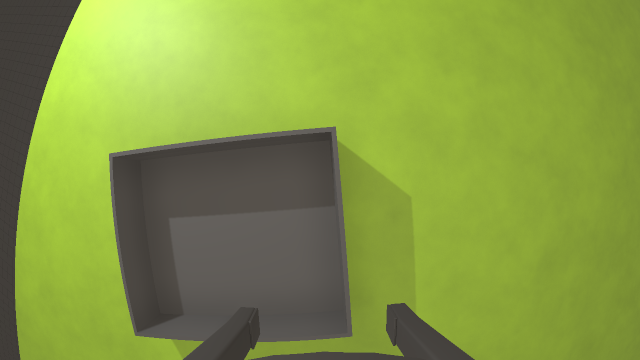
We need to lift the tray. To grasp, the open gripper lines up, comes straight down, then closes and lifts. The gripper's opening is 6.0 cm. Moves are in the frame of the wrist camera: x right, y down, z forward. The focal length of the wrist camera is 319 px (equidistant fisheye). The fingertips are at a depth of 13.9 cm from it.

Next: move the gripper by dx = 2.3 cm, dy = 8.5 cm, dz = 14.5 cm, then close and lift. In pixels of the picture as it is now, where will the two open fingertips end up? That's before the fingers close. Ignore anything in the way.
(313, 336) and (375, 333)

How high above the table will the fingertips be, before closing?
3.0 cm

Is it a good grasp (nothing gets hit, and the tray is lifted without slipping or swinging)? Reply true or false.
false
